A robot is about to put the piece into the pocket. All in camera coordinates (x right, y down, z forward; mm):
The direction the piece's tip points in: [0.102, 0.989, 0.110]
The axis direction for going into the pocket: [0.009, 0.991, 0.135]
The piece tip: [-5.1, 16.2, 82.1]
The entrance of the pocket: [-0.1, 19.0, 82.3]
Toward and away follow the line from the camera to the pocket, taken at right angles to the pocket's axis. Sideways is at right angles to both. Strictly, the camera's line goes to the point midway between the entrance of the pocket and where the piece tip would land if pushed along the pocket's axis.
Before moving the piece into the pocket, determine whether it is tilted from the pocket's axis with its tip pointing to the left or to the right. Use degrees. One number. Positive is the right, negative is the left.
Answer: 5
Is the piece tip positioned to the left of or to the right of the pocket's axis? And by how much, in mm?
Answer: 5.0 mm left
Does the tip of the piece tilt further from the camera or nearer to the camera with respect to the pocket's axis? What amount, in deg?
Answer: 2° nearer
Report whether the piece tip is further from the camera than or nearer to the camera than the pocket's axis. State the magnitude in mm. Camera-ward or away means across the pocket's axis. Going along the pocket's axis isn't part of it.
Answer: 0.3 mm further
